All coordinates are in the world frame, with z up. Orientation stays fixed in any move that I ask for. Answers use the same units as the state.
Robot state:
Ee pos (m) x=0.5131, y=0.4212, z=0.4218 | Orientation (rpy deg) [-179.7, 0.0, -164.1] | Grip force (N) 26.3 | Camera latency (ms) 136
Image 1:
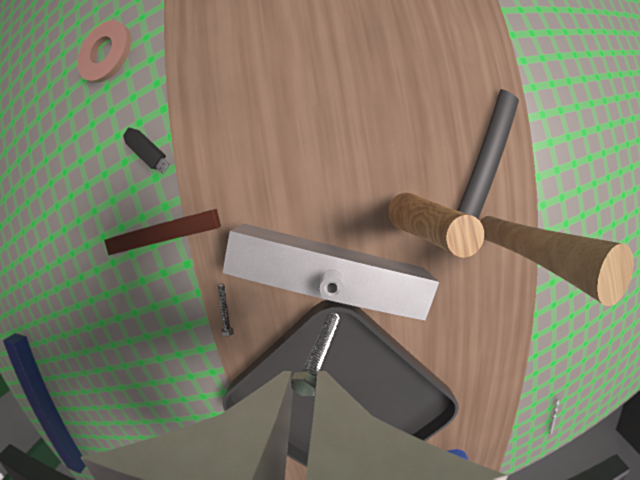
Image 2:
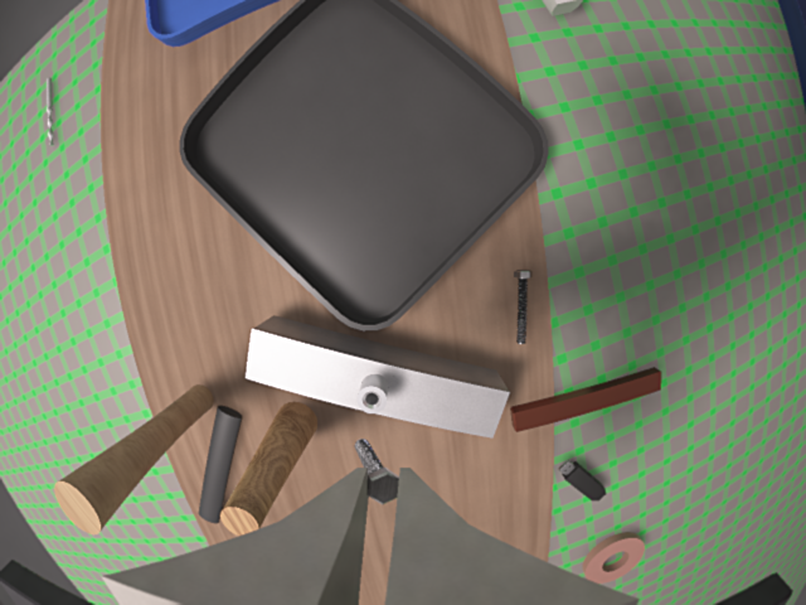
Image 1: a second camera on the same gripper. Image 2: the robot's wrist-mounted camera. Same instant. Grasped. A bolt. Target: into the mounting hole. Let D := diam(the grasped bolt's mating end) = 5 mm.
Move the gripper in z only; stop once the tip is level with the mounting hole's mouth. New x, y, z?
x=0.5131, y=0.4212, z=0.3877
